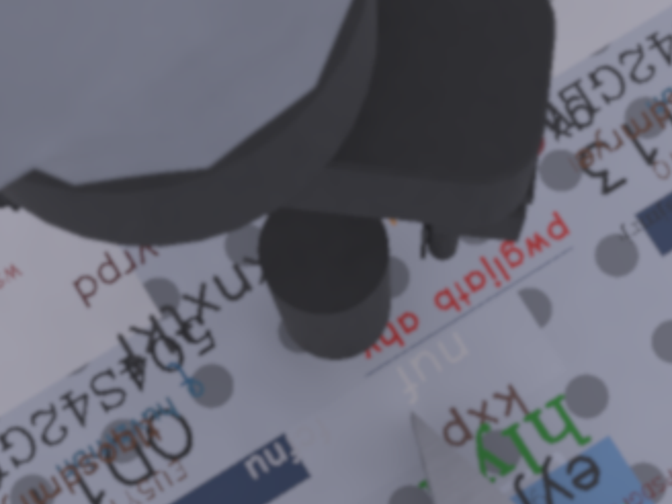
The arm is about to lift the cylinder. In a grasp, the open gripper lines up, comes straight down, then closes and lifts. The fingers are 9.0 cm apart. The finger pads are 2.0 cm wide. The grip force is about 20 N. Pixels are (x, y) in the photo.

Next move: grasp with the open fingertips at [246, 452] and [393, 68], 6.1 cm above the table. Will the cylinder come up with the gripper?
Yes.
